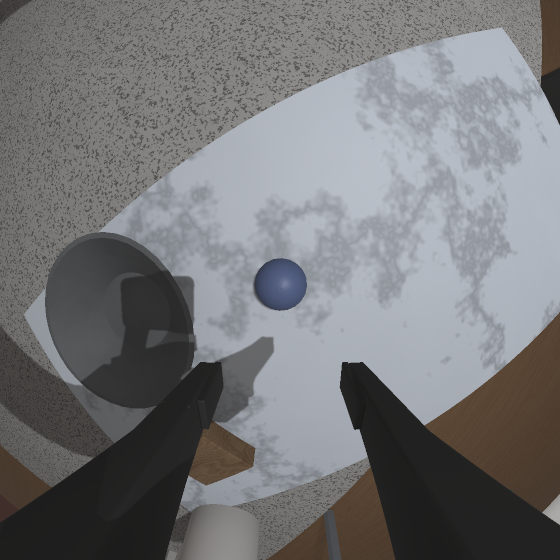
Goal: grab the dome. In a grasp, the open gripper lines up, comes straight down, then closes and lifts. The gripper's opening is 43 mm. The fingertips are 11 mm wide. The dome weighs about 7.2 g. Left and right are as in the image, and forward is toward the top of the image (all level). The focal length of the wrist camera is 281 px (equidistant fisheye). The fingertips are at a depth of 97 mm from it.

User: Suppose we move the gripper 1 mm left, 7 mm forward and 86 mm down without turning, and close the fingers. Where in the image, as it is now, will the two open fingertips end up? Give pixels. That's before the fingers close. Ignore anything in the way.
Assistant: [246, 298] and [313, 298]

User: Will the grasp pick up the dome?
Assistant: No
